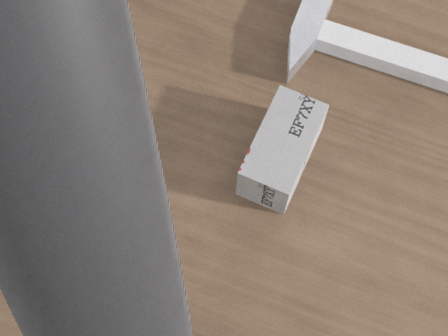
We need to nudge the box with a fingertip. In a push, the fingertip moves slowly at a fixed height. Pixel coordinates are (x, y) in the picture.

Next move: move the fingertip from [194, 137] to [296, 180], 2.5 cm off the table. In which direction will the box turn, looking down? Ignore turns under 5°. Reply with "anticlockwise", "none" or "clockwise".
anticlockwise
